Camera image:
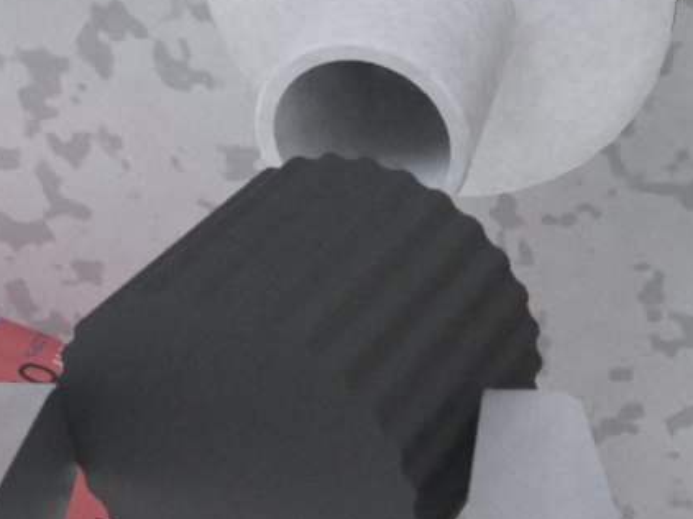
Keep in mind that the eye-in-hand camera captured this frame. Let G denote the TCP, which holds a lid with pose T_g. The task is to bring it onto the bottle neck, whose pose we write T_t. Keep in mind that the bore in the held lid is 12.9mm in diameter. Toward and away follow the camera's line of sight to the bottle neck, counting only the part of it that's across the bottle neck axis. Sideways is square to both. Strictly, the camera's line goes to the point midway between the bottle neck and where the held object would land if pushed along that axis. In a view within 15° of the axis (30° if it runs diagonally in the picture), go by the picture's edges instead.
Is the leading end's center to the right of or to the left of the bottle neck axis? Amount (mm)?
right, 4.3 mm
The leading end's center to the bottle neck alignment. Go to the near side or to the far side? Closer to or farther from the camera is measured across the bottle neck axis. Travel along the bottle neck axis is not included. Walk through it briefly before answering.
Leading end at (375,317), bottle neck at (362,142)
Gap along the axis ≈ 10.9 mm
Pushed straight on, it lands at (418,206)
Its miss has a component of 36.1 px to the far side
Scale that way ≈ 14.8 px/mm
Offset = 36.1 / 14.8 = 2.4 mm
Final answer: near side
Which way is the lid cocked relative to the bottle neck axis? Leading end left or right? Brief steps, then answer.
Leading end at (375,317)
10 mm back along its center line: (271,429)
If it were straight, that would be at (325,444)
The difference has a component of 54.8 px left
At about 22.02 px/mm, that's 54.8 / 22.02 = 2.5 mm
Its rear end leans asin(2.5 / 10) = 14° that way, so its leading end points right
Final answer: right
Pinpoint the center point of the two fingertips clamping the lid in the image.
(278,419)
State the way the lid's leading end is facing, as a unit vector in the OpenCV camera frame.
[0.36, -0.52, 0.78]
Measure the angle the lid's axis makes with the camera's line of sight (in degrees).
44°
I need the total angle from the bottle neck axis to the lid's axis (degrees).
15°
